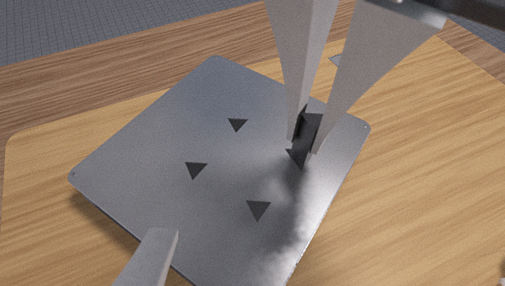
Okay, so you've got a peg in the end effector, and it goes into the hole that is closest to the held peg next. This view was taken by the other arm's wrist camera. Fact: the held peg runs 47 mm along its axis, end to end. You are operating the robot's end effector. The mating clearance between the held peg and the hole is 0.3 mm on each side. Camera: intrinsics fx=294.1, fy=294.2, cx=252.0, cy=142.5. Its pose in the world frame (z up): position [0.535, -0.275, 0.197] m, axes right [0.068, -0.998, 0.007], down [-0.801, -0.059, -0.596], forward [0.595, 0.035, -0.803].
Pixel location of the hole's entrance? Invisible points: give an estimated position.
(296, 154)
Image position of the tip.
(301, 160)
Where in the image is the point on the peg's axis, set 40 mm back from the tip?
(311, 127)
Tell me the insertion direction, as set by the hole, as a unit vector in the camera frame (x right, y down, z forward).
[-0.01, 0.60, 0.80]
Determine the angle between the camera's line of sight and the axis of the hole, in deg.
35 deg
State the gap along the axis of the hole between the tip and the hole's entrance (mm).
1 mm
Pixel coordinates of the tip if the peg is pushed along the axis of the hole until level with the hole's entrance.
(301, 161)
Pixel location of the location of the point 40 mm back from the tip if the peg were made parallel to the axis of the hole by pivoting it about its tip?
(310, 123)
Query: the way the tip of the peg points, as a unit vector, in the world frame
[0.07, 0.01, -1.00]
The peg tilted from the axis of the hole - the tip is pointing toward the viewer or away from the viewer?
Away
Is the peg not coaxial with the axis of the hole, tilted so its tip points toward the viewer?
No
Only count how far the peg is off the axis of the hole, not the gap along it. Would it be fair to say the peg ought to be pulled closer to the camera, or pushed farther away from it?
pushed
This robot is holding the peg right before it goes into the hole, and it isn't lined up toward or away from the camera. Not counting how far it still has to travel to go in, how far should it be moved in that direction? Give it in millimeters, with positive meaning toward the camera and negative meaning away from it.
-4 mm
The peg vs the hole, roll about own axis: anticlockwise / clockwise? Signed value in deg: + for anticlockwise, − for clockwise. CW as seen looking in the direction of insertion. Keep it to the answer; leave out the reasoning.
0
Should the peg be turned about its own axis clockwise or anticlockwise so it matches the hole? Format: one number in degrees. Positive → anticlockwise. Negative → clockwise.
0
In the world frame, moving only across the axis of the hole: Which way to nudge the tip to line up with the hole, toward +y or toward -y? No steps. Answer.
+y
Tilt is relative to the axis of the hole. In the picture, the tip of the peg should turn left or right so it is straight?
right
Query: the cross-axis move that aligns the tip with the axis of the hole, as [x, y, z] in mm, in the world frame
[5.2, 3.3, 0.0]
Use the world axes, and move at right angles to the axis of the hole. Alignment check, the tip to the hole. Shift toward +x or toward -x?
+x
